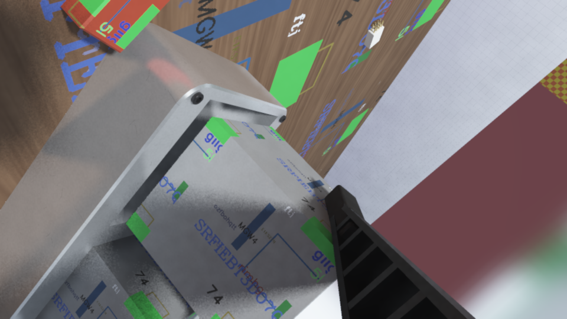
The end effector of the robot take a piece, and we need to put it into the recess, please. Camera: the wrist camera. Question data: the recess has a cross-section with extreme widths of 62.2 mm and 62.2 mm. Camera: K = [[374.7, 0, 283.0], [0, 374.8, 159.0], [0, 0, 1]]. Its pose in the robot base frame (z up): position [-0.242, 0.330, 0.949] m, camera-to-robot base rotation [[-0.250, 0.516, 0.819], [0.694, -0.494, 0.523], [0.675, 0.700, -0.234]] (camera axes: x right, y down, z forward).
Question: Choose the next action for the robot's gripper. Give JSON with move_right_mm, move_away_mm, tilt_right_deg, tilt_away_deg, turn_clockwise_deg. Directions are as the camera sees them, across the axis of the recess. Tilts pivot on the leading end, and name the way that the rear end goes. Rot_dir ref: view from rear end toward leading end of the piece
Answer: {"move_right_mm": 0.7, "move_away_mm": -1.4, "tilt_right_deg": 0, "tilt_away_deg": 0, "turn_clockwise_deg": 0}

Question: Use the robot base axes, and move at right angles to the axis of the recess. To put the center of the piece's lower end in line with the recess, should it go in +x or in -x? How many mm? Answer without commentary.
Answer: -x, 1.5 mm

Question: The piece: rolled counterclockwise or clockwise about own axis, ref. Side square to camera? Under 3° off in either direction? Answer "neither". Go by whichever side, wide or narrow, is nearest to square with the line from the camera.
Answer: counterclockwise

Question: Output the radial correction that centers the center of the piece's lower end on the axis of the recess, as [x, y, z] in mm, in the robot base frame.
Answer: [-1.5, 0.1, 0.0]

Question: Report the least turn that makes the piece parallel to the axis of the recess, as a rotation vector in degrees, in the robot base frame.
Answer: [0, 0, 0]
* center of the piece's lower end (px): (206, 168)
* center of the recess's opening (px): (204, 164)
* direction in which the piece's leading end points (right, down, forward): [-0.68, -0.70, 0.23]
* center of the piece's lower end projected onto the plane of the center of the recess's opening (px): (204, 166)
